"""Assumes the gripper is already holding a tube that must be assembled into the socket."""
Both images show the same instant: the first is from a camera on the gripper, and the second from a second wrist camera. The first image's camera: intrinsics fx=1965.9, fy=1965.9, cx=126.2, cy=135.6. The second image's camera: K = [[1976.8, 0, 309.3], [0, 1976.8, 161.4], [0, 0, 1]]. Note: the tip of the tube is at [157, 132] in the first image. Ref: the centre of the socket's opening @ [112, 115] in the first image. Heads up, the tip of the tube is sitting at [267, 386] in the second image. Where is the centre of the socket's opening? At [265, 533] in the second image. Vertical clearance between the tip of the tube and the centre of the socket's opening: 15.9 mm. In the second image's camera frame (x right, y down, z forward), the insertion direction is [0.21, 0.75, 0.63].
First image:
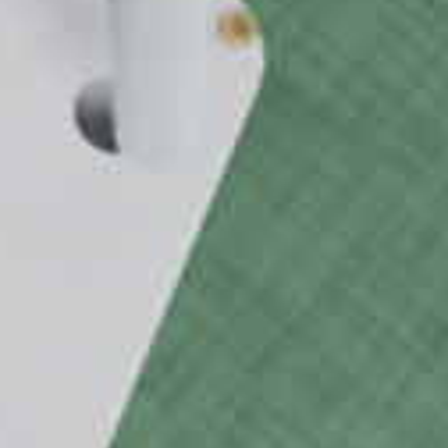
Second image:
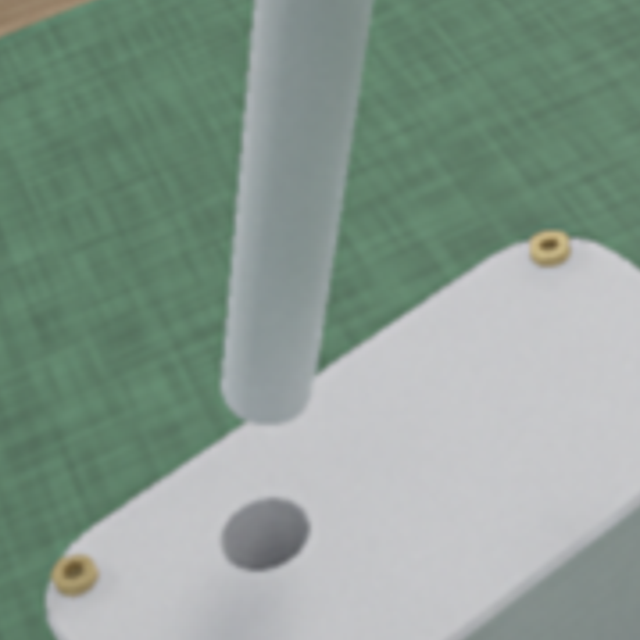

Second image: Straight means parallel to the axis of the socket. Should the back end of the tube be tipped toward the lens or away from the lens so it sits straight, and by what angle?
Away from the lens, 15.9°
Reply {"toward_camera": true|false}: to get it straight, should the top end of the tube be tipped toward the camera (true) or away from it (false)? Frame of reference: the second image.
{"toward_camera": false}
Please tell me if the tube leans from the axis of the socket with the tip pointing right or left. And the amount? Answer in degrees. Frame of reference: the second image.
13.0° left
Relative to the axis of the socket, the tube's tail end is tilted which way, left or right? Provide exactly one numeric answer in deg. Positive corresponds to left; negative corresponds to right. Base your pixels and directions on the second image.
-13.0
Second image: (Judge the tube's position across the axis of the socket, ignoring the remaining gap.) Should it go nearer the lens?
Yes
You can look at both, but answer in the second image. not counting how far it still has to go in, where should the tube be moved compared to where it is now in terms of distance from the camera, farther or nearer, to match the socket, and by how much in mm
nearer, 4.8 mm
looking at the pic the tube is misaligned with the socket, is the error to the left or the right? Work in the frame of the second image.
to the right
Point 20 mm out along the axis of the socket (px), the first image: [171, 59]
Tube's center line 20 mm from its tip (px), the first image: [158, 66]
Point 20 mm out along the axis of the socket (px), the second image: [219, 408]
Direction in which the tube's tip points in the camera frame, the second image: [-0.08, 0.62, 0.78]
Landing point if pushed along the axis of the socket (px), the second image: [300, 485]
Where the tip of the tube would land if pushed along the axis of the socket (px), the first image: [111, 172]
